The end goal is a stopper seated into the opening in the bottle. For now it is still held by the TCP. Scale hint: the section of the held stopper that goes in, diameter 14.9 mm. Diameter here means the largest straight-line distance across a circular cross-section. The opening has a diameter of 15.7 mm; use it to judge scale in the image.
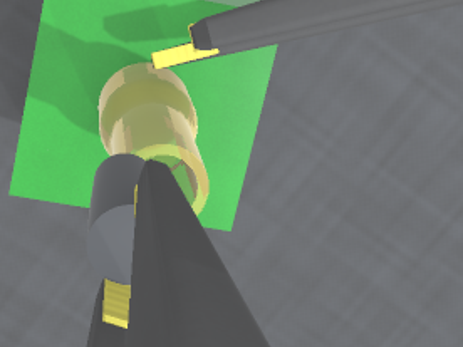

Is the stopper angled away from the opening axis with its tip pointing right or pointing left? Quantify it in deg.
0 degrees

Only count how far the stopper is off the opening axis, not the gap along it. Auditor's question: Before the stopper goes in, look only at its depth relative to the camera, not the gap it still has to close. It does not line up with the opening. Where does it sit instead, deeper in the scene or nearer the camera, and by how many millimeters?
Nearer the camera, 4.2 mm

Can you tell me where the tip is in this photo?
[124, 182]

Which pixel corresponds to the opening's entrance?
[162, 188]

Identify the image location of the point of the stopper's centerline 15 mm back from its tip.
[127, 212]

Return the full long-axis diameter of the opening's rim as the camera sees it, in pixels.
71 px

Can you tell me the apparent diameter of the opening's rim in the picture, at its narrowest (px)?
66 px

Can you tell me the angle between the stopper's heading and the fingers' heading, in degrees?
3 degrees

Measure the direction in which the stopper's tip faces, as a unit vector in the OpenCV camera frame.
[-0.05, -0.23, 0.97]

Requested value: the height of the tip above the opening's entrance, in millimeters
3.0 mm

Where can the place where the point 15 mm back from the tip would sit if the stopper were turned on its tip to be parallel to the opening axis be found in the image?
[127, 212]

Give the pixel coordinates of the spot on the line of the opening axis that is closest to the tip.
[163, 193]

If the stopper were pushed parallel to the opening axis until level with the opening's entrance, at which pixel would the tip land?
[123, 176]
